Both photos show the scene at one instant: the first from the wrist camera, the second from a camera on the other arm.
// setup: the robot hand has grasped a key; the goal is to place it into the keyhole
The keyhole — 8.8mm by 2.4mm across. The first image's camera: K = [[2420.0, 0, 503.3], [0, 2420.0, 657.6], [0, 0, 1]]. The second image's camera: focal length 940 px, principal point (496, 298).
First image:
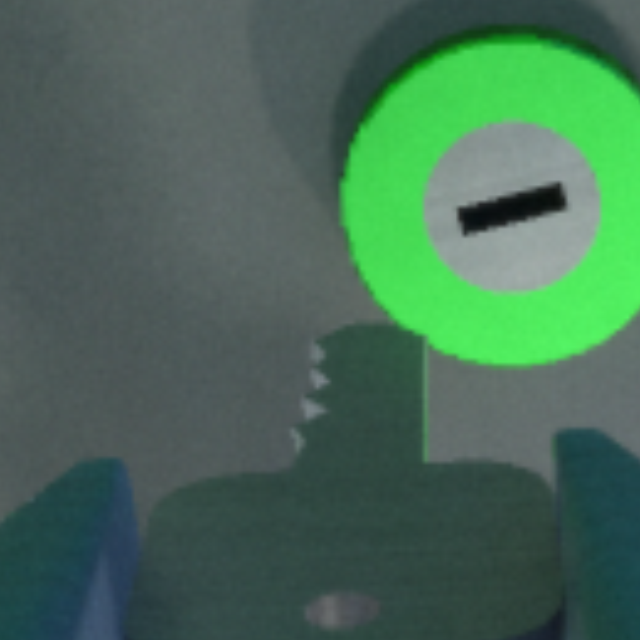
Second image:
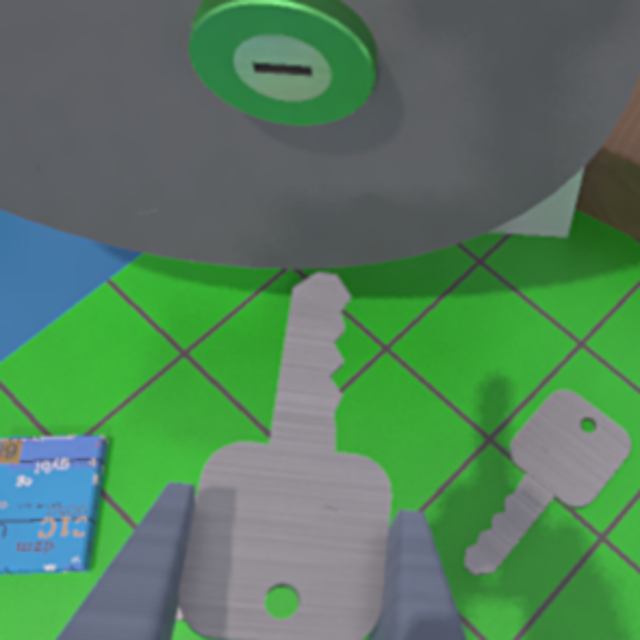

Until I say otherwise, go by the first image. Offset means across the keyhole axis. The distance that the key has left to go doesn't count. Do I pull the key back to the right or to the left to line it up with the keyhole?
right
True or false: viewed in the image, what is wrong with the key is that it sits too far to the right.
False
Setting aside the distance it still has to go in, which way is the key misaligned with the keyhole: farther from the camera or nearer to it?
Nearer
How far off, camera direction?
1.6 mm too close to the camera.
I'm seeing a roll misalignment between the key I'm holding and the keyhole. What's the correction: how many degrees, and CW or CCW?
12° CCW
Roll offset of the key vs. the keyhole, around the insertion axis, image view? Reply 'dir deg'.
cw 12
